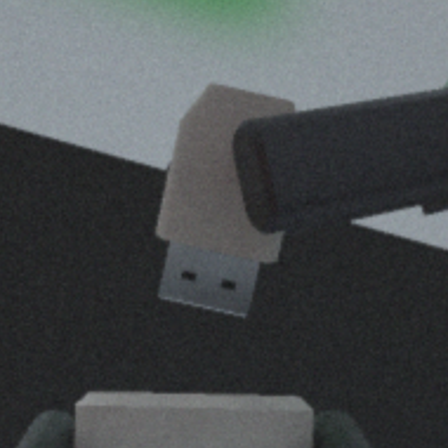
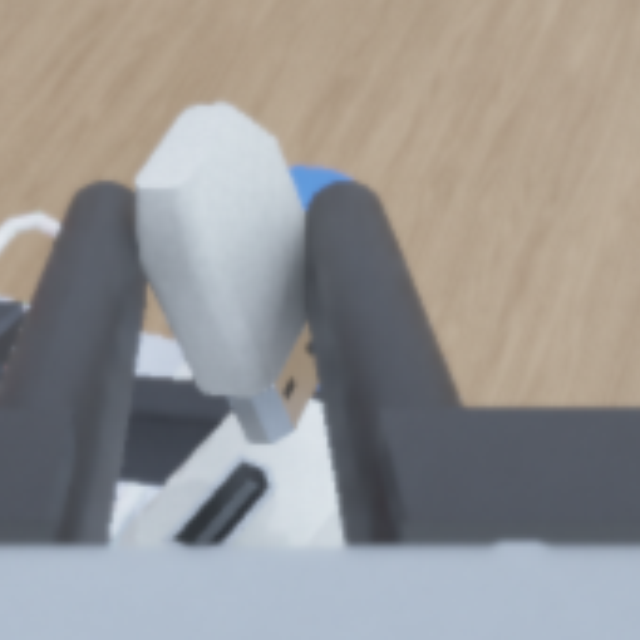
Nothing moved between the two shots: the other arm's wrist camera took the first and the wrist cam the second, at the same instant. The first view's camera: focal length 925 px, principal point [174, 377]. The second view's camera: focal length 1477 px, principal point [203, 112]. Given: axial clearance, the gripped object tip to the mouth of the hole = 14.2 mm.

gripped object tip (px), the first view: [202, 304]
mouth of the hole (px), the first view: [227, 395]
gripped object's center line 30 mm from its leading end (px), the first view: [247, 109]
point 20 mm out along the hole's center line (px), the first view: [230, 262]
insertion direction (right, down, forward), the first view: [-0.02, 1.00, -0.03]
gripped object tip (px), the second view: [293, 395]
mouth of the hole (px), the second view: [227, 507]
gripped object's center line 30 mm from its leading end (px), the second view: [194, 165]
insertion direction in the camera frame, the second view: [0.00, 0.88, 0.47]
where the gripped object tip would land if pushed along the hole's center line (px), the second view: [289, 500]
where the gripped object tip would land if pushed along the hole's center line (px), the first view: [200, 395]

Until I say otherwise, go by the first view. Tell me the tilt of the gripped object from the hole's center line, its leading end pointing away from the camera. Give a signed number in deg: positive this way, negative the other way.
+16

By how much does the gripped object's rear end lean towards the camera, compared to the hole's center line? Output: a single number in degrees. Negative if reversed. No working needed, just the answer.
+16

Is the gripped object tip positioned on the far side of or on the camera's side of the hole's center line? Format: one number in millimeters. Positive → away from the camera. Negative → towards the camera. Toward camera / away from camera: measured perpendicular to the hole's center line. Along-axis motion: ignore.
+5.5

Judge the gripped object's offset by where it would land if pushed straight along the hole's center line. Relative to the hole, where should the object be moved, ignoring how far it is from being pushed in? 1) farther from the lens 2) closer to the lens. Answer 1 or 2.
2

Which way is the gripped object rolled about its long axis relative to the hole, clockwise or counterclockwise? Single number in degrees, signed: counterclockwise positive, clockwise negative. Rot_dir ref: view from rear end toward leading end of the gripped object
+6

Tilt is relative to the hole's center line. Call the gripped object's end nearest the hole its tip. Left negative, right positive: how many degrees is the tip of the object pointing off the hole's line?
-12°

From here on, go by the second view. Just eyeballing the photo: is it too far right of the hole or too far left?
It's too far right.

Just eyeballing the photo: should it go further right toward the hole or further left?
It should go further left.

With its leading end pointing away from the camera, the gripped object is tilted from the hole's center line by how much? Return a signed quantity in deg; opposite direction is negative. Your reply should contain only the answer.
+4

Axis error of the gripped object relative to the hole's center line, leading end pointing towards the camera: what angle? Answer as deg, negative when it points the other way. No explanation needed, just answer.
-4
